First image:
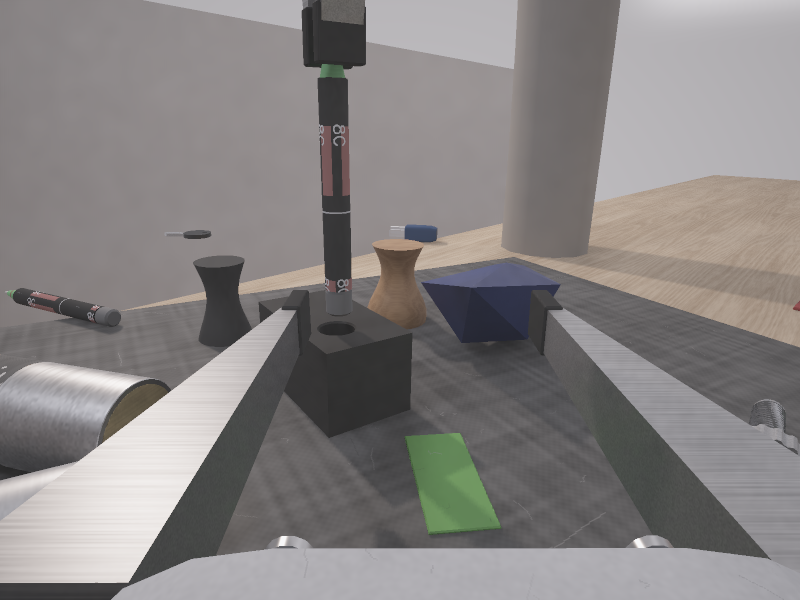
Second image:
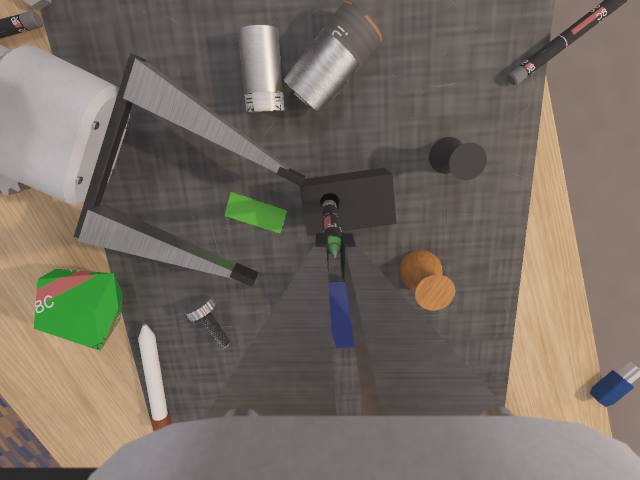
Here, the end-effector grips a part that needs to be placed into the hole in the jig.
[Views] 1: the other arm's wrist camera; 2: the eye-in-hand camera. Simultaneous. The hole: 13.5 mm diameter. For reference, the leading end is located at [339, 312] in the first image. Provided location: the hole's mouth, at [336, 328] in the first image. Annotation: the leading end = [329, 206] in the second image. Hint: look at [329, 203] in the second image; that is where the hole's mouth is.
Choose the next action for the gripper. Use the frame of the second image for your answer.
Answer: It's lined up and straight, so guide it straight in.
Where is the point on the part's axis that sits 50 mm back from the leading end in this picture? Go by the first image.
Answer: [335, 175]
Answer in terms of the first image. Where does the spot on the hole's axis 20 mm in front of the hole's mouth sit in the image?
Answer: [335, 276]
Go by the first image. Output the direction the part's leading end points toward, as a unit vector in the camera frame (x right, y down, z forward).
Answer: [-0.01, 0.95, 0.32]
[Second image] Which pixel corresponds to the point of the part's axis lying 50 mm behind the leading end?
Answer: [331, 226]
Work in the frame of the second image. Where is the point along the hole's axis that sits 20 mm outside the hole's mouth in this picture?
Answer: [330, 210]
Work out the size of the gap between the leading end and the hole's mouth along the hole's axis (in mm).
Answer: 6.1 mm
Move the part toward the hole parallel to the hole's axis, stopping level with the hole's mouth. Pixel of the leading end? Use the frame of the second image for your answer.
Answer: [328, 204]
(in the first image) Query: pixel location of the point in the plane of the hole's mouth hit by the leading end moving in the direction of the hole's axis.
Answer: [339, 328]
